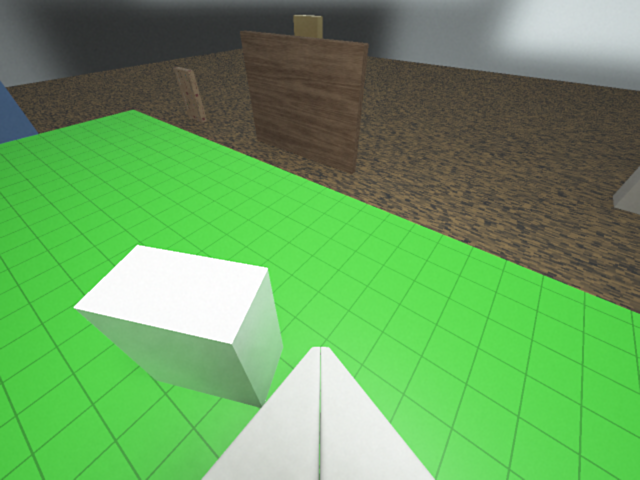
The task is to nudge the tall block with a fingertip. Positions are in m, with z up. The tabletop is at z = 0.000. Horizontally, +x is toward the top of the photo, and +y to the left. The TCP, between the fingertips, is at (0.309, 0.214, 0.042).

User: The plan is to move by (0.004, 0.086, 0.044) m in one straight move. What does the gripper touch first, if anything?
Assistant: The tall block

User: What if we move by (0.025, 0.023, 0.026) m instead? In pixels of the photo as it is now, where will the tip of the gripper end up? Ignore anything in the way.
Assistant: (265, 264)

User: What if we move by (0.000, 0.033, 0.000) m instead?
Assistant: (241, 350)
